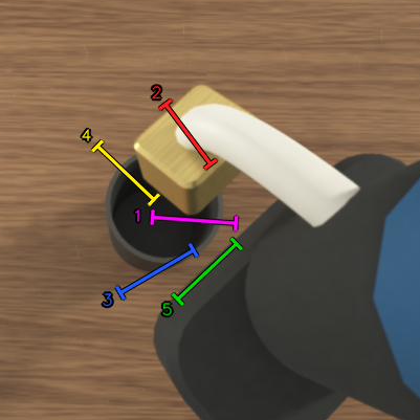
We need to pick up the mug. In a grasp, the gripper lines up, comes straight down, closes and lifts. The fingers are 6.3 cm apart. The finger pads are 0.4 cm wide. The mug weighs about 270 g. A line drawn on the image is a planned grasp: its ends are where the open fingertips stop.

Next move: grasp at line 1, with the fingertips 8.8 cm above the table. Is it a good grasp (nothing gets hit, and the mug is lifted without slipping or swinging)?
Yes
